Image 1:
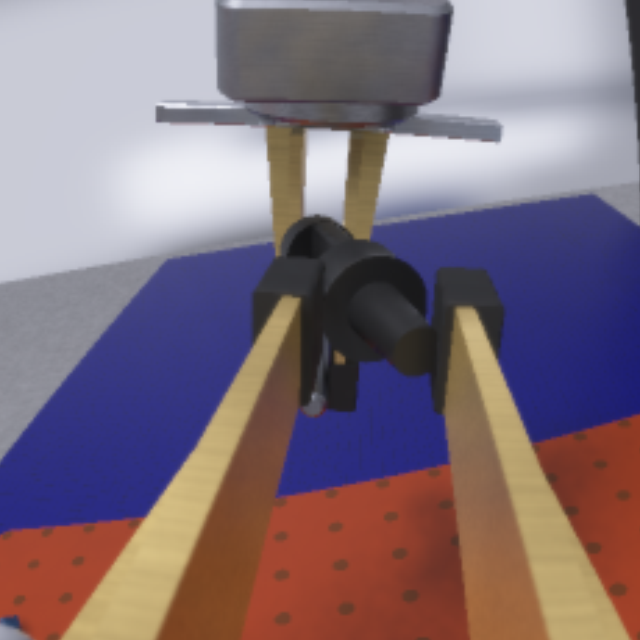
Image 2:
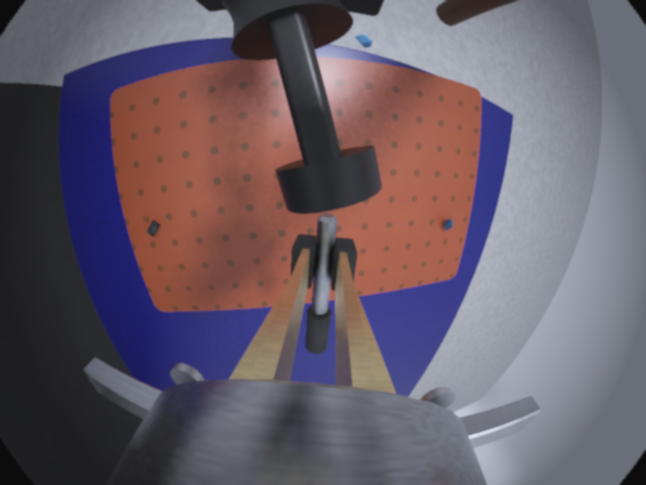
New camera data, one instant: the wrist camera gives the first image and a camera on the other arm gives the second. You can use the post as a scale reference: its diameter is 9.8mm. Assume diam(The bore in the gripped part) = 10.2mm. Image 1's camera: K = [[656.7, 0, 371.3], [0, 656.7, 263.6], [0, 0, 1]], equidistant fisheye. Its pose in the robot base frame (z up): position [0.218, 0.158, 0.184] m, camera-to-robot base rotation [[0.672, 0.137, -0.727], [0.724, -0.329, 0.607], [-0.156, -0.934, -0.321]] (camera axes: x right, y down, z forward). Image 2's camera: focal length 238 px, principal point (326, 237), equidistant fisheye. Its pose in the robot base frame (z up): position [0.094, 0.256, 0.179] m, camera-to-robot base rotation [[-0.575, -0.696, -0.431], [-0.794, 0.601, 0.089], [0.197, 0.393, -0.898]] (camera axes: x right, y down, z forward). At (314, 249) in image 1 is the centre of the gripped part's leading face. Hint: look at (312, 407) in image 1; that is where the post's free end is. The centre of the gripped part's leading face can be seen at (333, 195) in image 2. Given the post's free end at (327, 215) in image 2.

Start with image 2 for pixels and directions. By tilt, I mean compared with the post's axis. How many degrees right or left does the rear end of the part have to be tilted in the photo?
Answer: 18.2° right.
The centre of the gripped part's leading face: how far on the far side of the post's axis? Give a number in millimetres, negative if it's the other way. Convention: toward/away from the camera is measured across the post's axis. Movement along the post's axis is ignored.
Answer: -63
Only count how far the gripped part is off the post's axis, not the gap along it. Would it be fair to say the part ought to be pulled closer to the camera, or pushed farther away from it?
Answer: pushed
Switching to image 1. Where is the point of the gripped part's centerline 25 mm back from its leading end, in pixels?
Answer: (343, 278)
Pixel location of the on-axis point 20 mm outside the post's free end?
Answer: (310, 438)
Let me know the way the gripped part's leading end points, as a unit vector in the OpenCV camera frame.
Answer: [-0.35, -0.29, 0.89]
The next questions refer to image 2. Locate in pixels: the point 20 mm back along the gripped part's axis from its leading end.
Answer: (309, 96)
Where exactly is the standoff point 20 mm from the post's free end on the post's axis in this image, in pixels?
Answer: (331, 174)
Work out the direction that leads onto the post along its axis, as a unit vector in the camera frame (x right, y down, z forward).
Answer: [-0.08, 0.91, 0.42]
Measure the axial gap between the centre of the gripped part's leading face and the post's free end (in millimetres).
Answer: 26 mm
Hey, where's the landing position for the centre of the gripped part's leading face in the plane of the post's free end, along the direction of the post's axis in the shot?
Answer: (323, 300)
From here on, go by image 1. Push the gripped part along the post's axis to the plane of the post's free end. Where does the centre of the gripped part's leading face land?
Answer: (318, 227)
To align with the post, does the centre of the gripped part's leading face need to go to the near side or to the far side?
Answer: Far side
